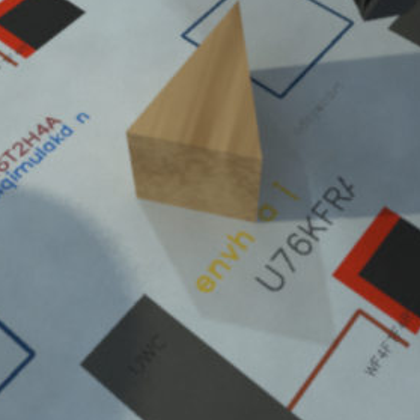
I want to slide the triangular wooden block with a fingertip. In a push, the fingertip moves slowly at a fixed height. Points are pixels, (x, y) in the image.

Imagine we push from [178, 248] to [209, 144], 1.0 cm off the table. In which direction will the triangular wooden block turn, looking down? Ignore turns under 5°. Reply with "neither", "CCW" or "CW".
neither
